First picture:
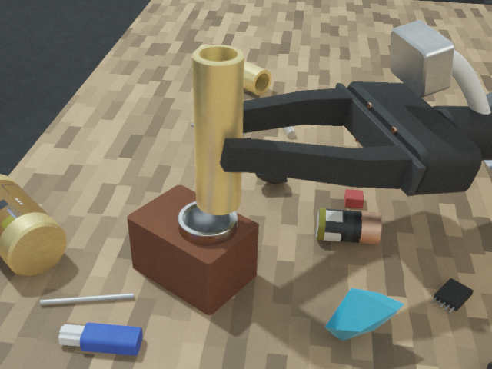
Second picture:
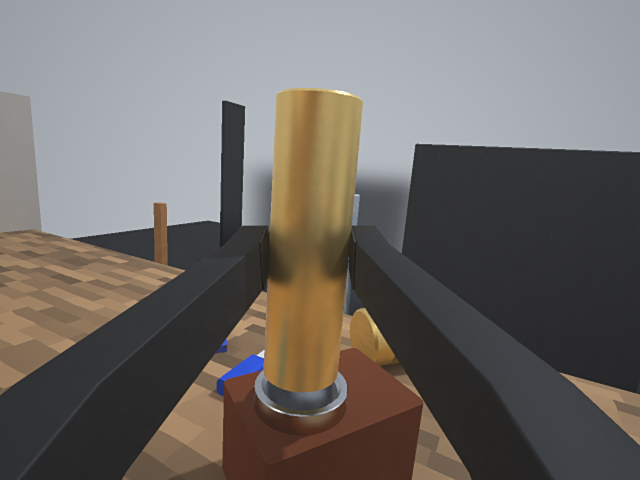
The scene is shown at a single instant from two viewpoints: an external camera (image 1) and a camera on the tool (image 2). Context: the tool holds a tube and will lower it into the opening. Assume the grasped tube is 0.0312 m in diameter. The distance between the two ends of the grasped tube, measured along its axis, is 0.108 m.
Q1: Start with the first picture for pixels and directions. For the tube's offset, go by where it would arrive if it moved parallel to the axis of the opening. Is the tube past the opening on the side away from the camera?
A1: Yes

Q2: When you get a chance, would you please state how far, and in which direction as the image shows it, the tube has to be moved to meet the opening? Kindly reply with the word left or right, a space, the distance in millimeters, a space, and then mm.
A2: left 7.6 mm

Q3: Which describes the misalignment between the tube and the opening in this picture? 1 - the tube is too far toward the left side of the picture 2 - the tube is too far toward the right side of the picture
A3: 2
